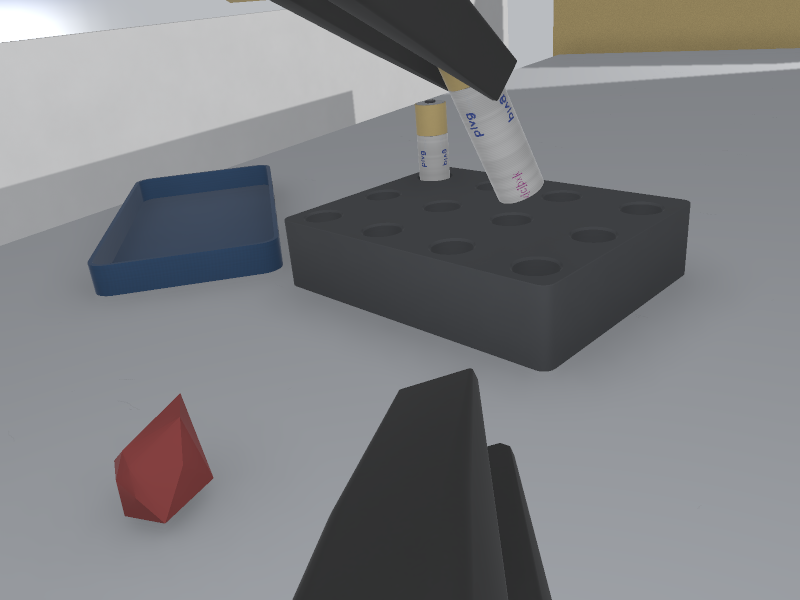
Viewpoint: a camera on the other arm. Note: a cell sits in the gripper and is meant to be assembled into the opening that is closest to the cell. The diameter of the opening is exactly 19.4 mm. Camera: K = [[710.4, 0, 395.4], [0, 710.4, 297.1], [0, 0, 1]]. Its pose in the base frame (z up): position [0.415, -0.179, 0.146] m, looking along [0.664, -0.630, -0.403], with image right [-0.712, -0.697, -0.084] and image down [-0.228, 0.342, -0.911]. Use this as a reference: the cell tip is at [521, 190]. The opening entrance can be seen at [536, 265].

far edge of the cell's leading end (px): [519, 180]
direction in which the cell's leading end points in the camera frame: [0.45, 0.76, 0.47]
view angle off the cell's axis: 65 degrees
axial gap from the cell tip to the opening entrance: 32.6 mm
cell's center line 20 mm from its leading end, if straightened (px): [520, 137]
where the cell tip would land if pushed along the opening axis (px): [522, 270]
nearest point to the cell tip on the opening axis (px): [535, 186]
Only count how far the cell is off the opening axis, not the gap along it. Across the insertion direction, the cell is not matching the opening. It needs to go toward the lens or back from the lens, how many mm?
Back from the lens, 4.2 mm.
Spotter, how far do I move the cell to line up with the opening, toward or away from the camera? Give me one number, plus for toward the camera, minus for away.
-4.2 mm
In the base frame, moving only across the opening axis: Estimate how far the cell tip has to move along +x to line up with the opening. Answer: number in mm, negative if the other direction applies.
-2.1
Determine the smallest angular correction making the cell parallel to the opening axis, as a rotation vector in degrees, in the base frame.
[20, -11, 0]
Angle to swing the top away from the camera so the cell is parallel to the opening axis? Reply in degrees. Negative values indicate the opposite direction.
11
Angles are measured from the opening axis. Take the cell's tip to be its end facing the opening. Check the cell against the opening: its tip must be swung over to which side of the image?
Left
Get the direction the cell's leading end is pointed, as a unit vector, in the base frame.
[-0.18, -0.35, -0.92]
